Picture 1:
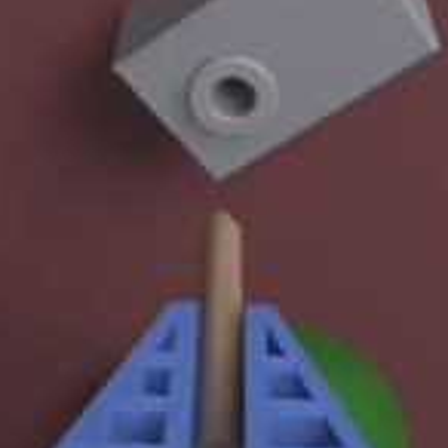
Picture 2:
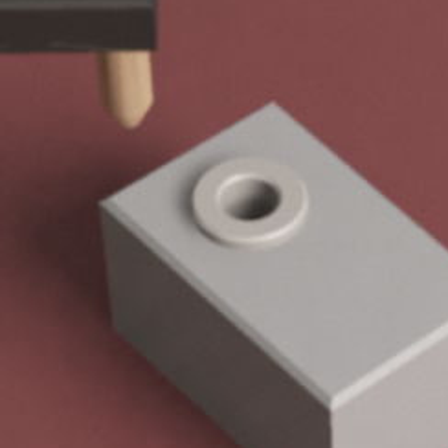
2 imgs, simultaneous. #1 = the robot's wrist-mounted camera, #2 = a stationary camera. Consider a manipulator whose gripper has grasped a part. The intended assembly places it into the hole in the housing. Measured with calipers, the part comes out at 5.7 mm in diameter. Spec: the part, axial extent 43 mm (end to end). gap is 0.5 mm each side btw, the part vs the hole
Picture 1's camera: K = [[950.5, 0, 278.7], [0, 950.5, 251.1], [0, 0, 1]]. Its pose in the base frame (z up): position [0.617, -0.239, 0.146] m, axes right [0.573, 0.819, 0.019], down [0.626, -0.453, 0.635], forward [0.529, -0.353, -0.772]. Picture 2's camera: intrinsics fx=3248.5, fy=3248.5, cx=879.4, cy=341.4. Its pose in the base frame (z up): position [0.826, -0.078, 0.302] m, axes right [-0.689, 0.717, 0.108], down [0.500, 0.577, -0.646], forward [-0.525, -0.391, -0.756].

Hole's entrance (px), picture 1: [232, 99]
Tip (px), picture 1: [221, 218]
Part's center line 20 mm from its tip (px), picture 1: [219, 313]
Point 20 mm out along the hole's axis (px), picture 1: [229, 178]
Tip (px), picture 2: [128, 119]
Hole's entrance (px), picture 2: [249, 197]
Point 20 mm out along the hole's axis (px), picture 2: [241, 73]
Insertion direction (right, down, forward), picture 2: [-0.11, 0.65, 0.76]
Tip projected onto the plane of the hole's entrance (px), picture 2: [135, 193]
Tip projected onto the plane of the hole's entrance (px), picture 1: [223, 171]
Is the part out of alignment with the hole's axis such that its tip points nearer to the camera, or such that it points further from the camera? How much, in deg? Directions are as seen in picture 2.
Further, 1.2°
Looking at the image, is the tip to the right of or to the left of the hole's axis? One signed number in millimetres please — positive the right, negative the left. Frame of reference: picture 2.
-13
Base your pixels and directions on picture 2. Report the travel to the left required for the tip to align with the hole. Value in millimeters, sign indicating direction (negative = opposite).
-13
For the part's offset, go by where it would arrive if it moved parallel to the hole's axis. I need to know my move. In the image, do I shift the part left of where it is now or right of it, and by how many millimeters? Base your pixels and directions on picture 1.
Right of it, 1 mm
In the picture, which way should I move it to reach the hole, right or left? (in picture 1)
right
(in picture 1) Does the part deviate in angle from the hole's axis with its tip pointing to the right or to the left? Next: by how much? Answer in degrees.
Left, 1.2°
